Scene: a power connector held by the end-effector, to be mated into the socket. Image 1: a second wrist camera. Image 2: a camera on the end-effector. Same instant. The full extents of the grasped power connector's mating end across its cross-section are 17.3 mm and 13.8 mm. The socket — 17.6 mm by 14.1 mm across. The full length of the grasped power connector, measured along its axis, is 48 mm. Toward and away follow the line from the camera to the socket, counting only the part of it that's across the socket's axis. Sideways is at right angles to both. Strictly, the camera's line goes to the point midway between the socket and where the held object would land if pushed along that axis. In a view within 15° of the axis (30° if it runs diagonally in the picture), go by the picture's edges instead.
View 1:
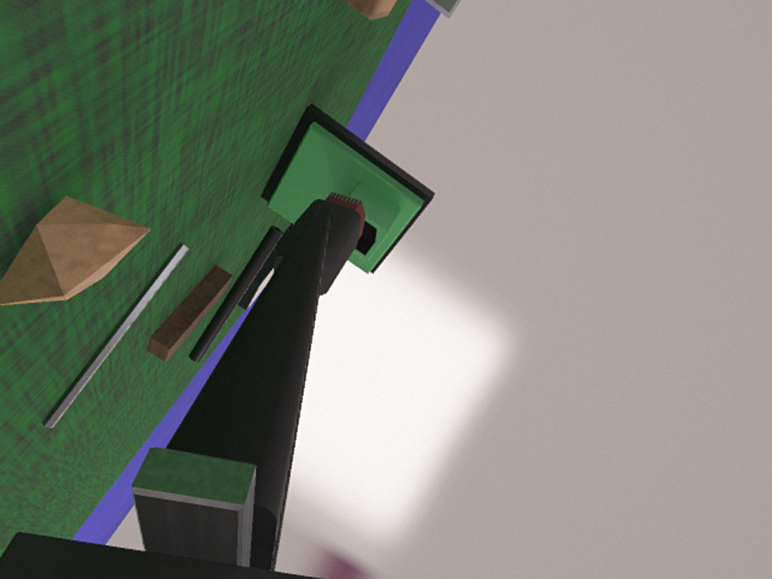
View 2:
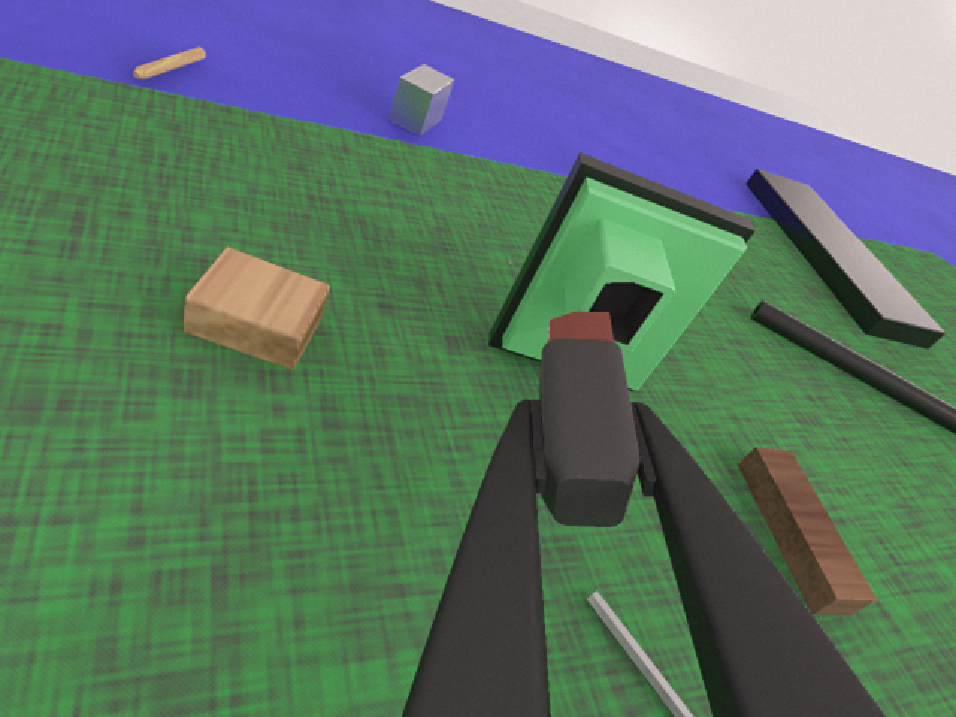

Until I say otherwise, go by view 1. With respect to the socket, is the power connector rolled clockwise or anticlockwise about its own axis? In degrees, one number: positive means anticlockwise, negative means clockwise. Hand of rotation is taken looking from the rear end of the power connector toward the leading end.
20.7
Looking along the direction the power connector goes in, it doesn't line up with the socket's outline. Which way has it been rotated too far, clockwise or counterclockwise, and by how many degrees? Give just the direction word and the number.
counterclockwise 20.7
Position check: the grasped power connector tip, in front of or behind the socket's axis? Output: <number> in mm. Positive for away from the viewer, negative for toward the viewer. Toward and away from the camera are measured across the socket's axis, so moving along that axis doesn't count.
-8
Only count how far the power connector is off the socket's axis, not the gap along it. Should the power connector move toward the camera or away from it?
away
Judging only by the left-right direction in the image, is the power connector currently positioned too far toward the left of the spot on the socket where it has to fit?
Yes
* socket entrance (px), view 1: (355, 232)
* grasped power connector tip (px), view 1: (344, 211)
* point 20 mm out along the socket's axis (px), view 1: (340, 256)
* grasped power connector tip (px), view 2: (576, 339)
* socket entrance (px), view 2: (619, 311)
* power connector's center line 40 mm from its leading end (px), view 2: (588, 469)
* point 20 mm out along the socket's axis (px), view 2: (629, 366)
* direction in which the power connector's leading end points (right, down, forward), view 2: [0.06, -0.67, 0.74]
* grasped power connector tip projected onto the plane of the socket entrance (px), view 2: (575, 325)
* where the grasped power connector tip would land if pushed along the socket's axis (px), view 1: (348, 206)
